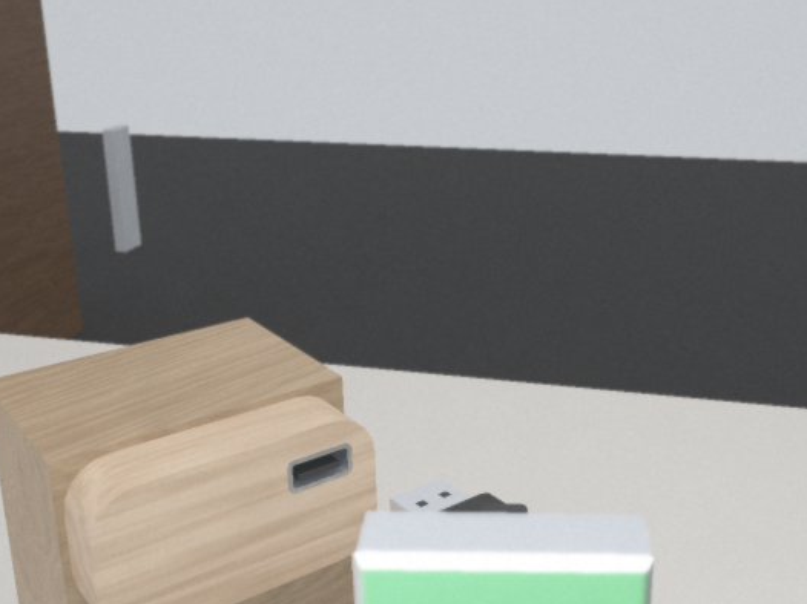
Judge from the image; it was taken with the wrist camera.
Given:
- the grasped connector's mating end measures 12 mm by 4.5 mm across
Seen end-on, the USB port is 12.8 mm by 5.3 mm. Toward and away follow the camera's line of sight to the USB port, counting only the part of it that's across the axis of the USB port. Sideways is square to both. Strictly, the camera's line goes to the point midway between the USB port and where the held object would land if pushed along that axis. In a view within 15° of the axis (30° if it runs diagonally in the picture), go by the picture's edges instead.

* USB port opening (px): [320, 468]
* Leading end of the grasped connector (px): [415, 497]
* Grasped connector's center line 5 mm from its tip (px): [431, 508]
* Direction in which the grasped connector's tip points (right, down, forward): [-0.65, -0.22, 0.73]
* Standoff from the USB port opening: 26 mm
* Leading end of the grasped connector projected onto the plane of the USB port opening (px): [345, 446]
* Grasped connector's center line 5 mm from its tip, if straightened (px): [430, 508]
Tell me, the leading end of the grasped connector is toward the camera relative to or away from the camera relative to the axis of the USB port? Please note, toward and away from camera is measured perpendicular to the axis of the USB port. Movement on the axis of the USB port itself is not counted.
Away
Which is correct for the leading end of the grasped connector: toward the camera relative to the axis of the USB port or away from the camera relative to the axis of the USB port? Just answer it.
Away
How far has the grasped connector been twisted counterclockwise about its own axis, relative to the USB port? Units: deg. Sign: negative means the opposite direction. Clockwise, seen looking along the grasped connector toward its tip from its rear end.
-1
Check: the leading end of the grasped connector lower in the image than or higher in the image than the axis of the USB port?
Higher
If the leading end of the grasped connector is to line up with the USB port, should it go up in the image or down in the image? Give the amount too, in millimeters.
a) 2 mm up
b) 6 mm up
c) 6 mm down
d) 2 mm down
c
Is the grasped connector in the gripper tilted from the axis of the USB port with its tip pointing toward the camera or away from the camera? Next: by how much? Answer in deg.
Toward, 2°
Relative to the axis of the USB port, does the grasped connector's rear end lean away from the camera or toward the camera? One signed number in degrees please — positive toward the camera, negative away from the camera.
-2
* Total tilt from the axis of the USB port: 2°
